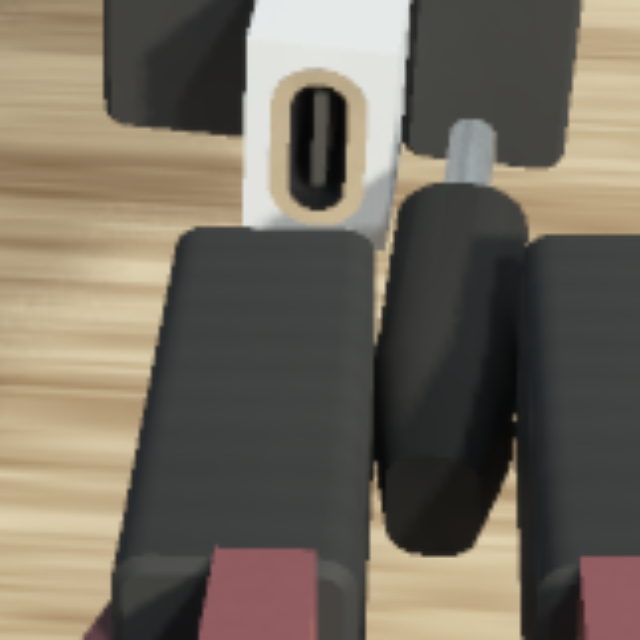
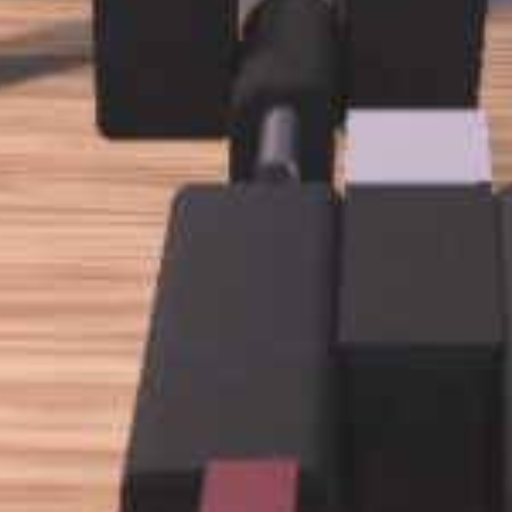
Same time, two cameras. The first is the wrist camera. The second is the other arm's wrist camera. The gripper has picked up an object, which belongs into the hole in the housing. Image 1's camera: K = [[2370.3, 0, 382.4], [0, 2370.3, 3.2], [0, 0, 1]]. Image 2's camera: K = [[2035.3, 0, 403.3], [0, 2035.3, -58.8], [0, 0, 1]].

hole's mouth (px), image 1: [317, 148]
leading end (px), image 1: [471, 174]
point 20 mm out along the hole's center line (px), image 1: [266, 395]
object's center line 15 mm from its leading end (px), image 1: [449, 356]
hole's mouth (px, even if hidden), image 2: [416, 209]
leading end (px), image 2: [276, 216]
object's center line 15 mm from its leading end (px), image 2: [287, 96]
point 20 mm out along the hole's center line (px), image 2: [414, 55]
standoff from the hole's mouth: 0.1 mm
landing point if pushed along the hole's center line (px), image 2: [275, 218]
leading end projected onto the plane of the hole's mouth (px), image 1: [471, 172]

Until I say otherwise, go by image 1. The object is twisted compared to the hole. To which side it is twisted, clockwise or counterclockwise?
Counterclockwise

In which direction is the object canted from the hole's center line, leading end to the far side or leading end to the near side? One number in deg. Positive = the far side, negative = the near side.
0

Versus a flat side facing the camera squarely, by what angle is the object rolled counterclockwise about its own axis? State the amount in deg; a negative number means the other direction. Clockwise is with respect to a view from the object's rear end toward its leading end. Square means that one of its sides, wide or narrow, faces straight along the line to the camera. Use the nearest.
4

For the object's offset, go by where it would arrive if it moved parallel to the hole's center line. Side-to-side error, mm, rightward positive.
8.8 mm

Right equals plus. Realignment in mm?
-8.8 mm
